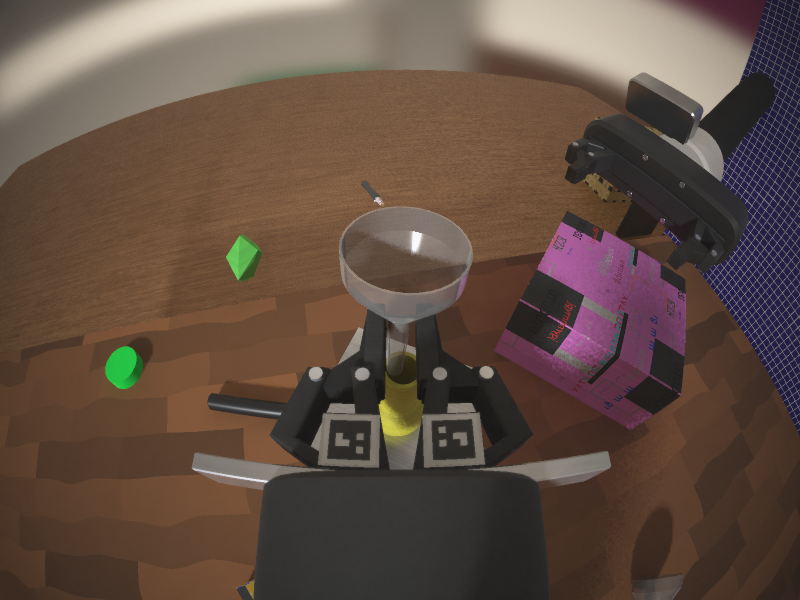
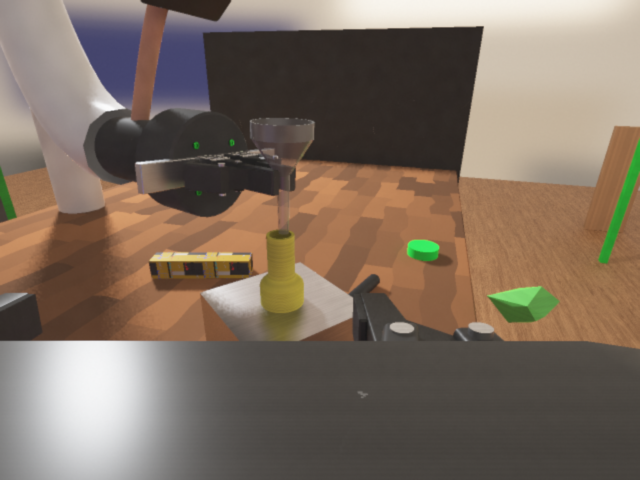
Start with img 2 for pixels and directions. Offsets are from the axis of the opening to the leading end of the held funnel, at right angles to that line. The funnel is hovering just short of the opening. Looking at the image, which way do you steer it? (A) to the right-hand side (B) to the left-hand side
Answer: B

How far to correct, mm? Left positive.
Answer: 2.5 mm

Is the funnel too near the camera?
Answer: No

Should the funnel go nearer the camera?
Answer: Yes
